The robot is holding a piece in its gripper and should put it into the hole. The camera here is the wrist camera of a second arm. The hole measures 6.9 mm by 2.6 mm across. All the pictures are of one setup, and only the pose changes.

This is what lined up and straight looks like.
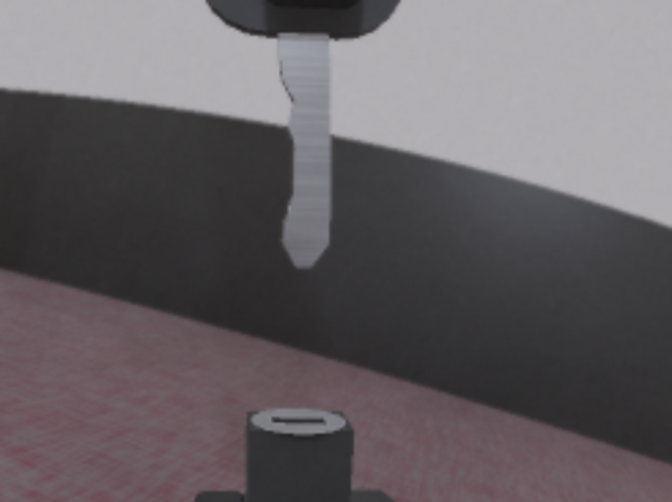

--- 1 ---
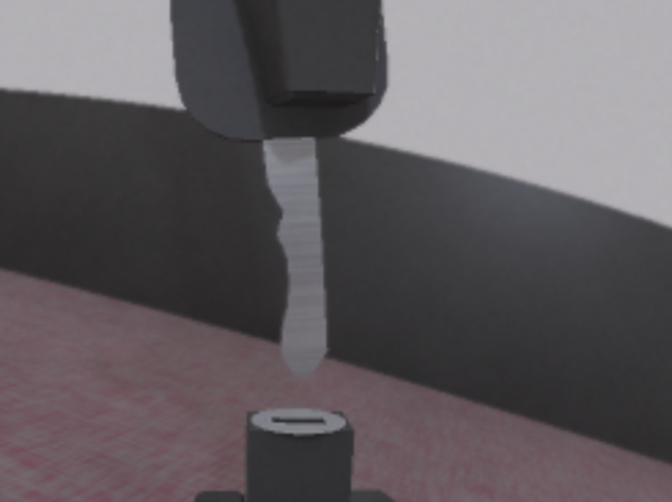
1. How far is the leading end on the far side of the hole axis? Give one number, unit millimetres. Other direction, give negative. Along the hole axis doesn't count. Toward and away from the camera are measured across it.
-1.3
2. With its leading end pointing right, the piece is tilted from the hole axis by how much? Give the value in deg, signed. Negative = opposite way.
+4
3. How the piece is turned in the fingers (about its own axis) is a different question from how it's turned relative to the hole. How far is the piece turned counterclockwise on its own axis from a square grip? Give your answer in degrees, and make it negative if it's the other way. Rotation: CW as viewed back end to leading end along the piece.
-21
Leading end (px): (302, 375)

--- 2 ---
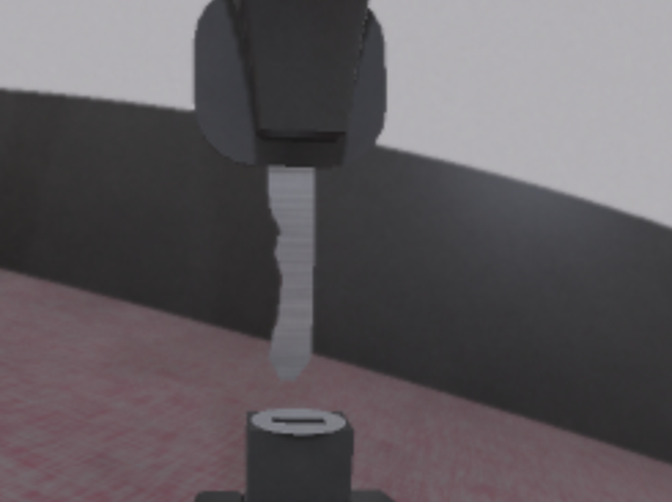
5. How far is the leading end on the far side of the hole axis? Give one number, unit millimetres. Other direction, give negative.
+8.7
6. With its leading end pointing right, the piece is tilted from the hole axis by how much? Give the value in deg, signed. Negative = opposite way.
0
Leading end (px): (287, 379)

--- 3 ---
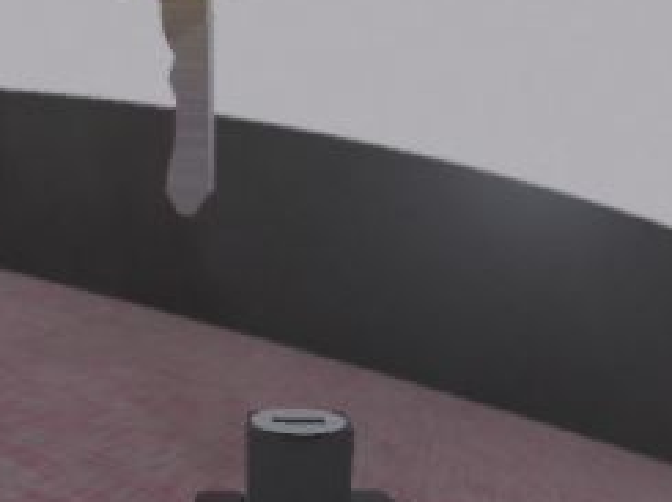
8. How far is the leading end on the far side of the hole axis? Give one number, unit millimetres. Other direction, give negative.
+4.5
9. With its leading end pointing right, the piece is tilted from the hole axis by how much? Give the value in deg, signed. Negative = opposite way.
0
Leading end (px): (188, 213)

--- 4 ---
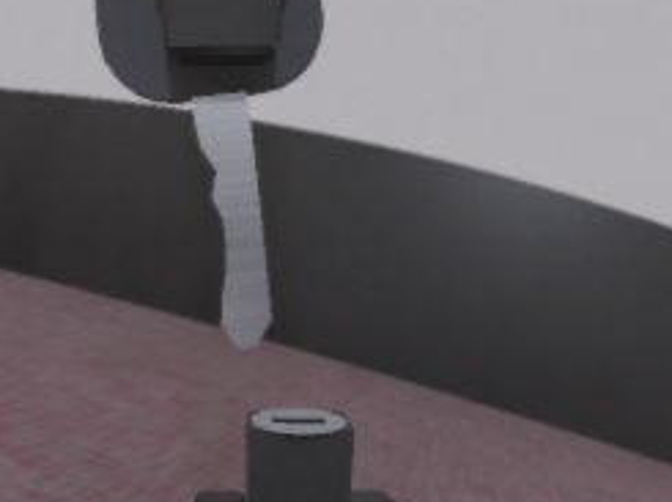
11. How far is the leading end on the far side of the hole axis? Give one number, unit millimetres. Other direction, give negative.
-7.5
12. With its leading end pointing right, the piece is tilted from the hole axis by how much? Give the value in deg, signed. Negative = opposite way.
+7
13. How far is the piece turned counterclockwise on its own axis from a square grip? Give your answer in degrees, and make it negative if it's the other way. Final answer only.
0
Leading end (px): (246, 346)

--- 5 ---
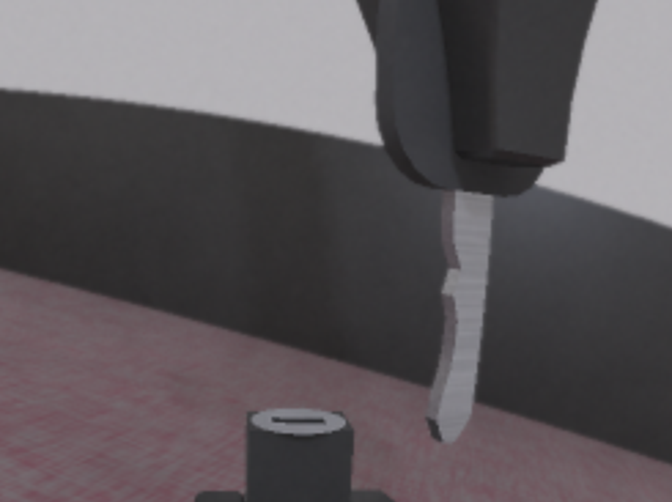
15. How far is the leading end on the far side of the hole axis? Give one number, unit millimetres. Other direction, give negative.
-5.5
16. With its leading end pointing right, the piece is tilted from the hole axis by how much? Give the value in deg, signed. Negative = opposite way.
-2
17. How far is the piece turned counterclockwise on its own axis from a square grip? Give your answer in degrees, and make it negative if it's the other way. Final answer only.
+4
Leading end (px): (443, 440)

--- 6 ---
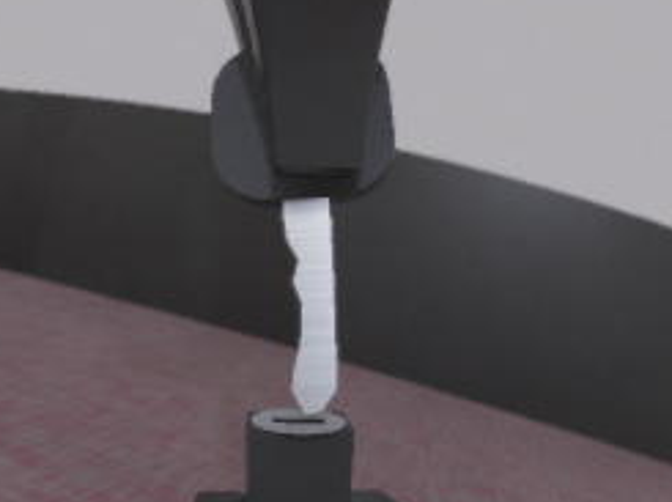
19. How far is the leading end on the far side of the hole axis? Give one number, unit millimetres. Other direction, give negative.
+0.3
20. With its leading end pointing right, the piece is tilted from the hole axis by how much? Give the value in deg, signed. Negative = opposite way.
+3
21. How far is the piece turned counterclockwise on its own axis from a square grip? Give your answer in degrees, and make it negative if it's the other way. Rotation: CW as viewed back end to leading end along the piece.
-13
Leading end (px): (313, 414)

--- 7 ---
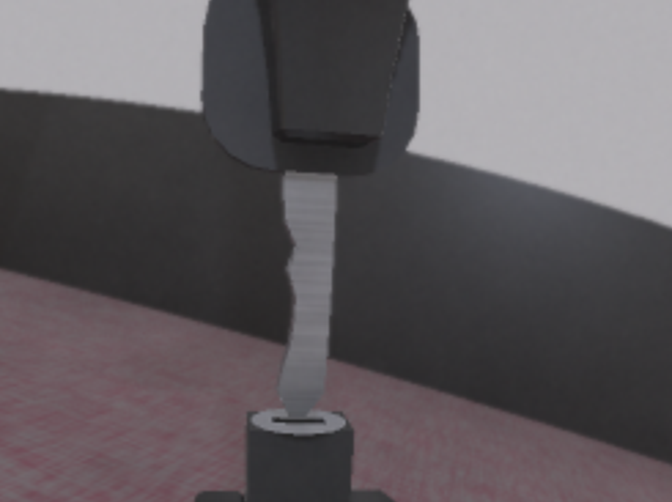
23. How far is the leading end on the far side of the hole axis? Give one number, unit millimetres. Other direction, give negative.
-4.1
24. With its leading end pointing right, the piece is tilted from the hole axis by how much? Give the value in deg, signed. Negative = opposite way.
-2
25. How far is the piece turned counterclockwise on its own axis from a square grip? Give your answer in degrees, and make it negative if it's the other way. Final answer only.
0
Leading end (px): (296, 414)
